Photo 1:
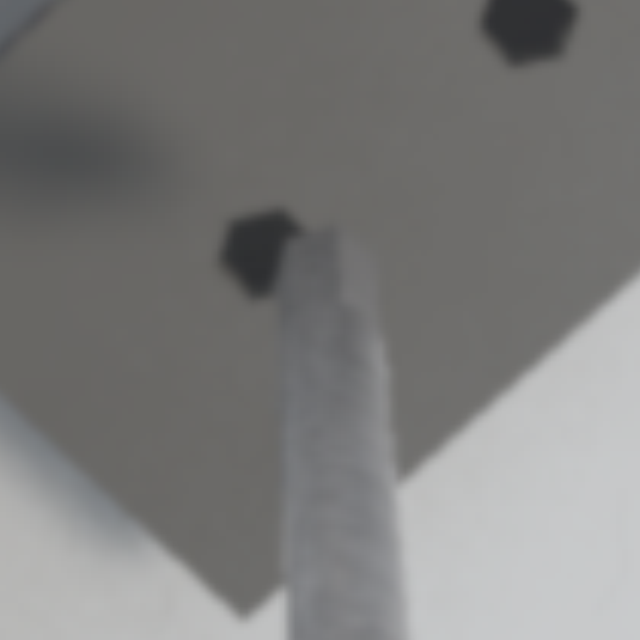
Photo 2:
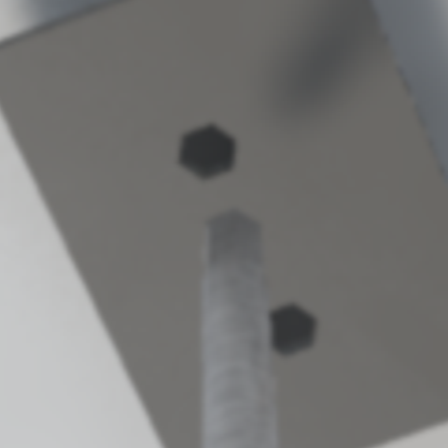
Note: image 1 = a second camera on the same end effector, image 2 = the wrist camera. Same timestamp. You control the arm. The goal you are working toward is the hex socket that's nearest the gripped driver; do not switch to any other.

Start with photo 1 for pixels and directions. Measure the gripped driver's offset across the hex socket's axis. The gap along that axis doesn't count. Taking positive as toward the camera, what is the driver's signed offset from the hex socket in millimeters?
+3 mm
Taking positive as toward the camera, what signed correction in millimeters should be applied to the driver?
-3 mm
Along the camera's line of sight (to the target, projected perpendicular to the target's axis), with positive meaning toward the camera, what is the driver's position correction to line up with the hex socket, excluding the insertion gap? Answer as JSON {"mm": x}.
{"mm": -3}
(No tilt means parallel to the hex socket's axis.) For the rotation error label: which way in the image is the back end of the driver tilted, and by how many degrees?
Left, 3°
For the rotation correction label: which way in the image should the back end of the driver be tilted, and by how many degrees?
Right, 3°
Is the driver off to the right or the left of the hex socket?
It's off to the right.
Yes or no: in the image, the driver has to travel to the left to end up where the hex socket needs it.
Yes
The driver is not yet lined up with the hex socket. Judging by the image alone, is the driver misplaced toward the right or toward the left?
Toward the right
